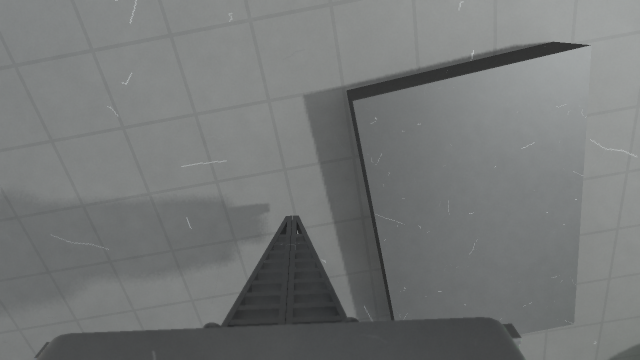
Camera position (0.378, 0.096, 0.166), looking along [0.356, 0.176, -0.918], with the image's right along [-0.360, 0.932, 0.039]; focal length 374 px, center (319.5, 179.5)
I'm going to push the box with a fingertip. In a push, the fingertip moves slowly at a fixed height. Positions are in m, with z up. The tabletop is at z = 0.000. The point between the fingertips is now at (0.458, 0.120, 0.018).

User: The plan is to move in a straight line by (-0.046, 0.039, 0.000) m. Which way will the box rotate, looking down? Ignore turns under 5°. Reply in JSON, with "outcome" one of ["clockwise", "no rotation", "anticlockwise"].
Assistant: {"outcome": "clockwise"}

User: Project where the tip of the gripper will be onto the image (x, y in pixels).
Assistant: (413, 158)

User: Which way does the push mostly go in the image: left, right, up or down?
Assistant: right

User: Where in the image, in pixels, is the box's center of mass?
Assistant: (469, 216)

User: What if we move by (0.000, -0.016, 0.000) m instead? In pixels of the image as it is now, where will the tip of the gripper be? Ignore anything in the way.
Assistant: (258, 209)
